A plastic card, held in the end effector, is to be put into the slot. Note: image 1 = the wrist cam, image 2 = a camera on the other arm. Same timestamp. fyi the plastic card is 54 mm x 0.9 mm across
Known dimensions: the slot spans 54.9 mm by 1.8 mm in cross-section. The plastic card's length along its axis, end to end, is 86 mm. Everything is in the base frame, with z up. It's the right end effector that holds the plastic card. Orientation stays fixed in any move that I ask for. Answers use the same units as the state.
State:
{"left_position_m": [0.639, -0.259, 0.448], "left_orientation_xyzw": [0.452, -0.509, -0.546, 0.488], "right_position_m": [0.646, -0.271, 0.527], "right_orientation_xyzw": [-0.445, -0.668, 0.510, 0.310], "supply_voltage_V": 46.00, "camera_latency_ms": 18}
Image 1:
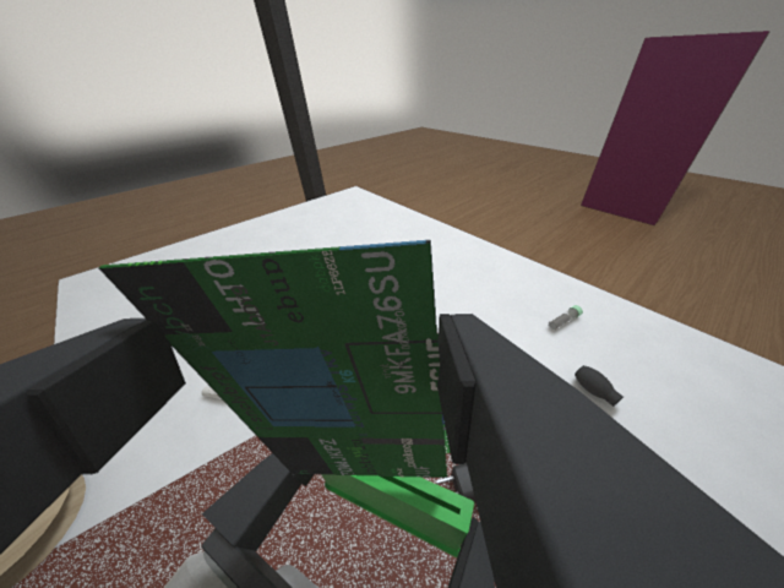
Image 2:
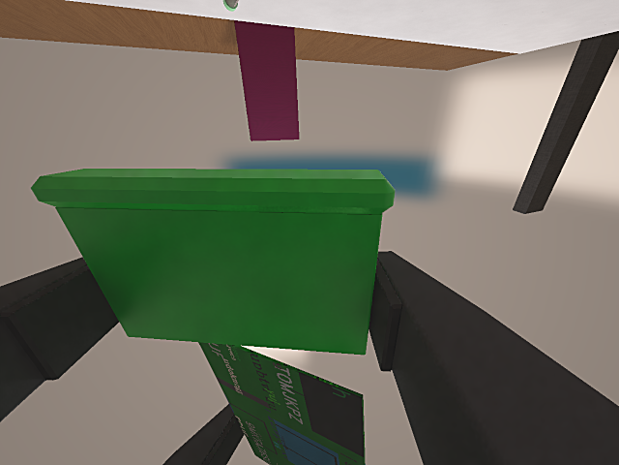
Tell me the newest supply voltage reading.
46.00 V
